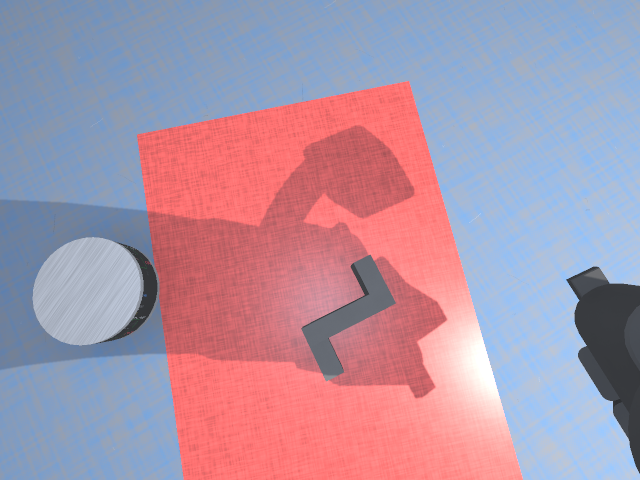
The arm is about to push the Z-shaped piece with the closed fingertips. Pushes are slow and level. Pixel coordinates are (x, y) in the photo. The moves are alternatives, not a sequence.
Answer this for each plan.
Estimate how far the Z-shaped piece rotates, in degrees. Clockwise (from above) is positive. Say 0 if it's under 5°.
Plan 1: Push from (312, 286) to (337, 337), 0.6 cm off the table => -41
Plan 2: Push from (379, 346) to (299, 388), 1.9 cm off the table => 24
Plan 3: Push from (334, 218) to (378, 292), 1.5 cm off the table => 37
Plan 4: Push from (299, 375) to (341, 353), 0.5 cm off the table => -12
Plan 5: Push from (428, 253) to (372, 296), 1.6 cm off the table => 0
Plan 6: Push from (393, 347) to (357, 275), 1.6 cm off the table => -48
